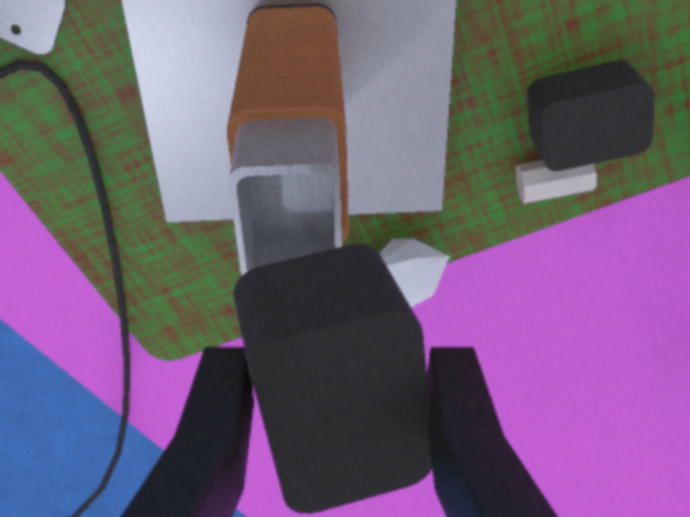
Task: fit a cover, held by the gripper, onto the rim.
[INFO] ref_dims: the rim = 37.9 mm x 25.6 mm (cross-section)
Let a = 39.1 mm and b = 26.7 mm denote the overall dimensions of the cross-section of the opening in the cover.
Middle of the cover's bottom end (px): (321, 342)
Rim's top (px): (288, 235)
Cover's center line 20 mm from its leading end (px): (344, 404)
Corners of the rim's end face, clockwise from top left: (226, 167), (339, 163), (343, 295), (244, 299)
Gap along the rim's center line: 37.9 mm
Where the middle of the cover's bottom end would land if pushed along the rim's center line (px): (318, 239)
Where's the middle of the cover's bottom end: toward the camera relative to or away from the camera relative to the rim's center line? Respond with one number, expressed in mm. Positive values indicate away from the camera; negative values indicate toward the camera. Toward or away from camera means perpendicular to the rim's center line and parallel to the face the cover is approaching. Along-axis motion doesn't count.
1.1
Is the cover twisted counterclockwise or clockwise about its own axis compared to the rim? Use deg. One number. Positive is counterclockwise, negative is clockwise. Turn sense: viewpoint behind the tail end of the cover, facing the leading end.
5.8
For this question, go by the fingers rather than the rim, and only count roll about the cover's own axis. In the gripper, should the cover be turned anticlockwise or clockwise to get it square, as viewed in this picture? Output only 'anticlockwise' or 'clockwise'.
clockwise
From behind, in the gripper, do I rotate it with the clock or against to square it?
with
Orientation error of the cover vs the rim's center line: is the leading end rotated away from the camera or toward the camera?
Away
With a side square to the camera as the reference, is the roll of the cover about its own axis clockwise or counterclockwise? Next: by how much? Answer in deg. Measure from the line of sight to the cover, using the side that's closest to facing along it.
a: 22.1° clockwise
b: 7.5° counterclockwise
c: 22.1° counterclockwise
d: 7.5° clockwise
d
